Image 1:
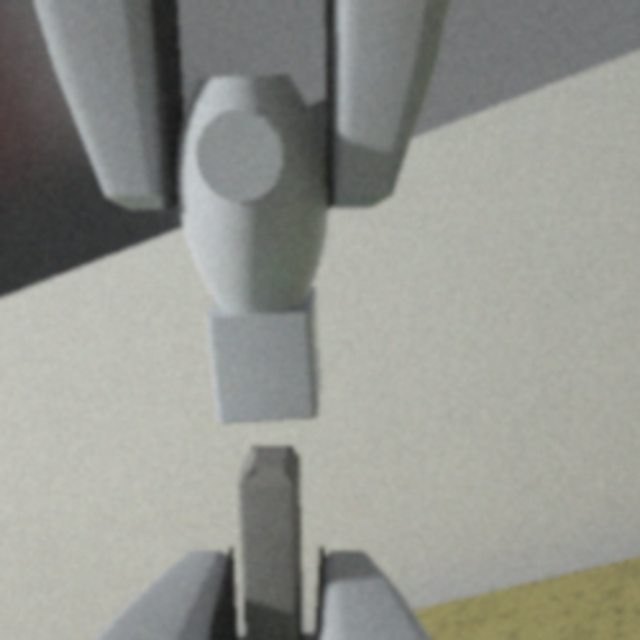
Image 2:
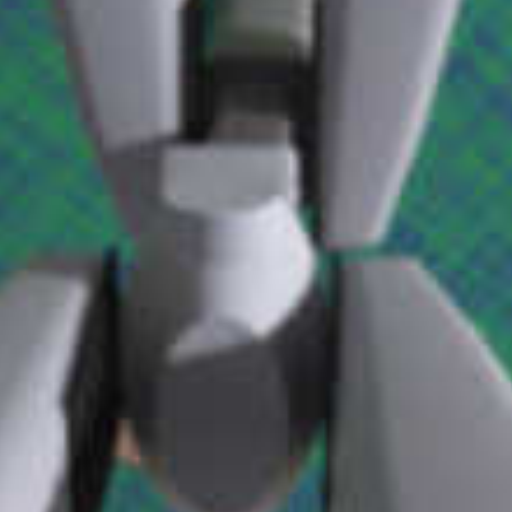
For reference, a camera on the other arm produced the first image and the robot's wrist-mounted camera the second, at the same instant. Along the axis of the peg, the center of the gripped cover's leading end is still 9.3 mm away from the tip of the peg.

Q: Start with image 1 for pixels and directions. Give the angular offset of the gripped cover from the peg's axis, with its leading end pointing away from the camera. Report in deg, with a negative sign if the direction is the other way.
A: 0
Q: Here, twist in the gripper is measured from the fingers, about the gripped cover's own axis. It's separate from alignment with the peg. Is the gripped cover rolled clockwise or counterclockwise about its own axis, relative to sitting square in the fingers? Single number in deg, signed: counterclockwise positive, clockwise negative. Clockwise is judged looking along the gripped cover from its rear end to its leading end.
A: 0
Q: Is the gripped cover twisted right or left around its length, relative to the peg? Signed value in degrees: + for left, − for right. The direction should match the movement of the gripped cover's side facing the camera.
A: 0
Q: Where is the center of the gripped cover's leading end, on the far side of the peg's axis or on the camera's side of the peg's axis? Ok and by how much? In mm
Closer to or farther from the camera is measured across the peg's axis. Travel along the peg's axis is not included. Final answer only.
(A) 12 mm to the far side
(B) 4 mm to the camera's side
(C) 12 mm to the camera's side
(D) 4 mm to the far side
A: B
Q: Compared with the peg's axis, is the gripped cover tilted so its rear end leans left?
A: Yes
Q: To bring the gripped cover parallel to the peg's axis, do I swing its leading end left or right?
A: Left
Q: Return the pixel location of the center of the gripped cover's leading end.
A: (272, 402)
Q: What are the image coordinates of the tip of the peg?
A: (269, 456)
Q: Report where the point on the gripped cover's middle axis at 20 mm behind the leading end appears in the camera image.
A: (259, 257)
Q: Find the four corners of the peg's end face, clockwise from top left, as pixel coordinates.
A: (251, 444), (293, 444), (289, 470), (243, 470)
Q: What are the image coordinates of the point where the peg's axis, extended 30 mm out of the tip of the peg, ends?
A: (262, 248)
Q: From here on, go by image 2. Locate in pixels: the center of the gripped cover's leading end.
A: (228, 238)
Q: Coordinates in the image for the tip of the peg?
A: (242, 239)
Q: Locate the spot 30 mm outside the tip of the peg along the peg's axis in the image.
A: (224, 354)
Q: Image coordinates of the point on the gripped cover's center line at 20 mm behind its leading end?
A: (225, 315)
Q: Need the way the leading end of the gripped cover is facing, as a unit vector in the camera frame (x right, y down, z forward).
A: [-0.02, -0.45, 0.89]
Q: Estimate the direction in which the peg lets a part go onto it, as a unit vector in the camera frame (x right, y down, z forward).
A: [0.03, -0.45, 0.89]
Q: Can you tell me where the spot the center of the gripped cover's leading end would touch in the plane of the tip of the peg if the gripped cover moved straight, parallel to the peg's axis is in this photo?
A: (233, 207)
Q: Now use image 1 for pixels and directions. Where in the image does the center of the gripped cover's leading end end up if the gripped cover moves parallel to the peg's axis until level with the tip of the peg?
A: (273, 464)
